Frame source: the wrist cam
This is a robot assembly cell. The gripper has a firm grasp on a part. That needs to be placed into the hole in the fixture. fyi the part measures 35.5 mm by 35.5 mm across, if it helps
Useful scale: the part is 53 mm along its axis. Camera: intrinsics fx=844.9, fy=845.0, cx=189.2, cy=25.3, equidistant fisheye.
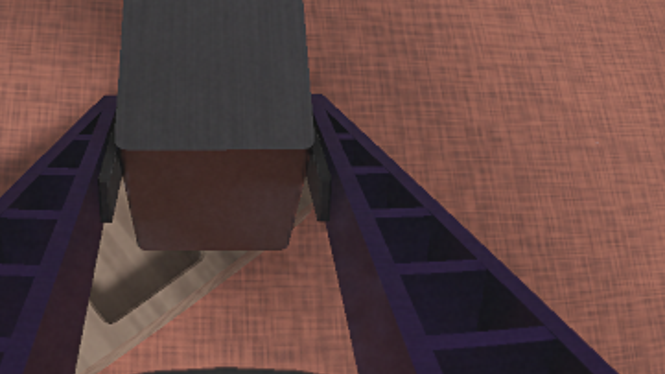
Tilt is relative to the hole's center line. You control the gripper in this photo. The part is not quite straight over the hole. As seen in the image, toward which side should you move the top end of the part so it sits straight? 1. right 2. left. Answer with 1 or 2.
1
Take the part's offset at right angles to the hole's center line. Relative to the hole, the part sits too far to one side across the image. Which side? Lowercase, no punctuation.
right
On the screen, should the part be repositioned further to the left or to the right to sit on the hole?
It should be repositioned further to the left.
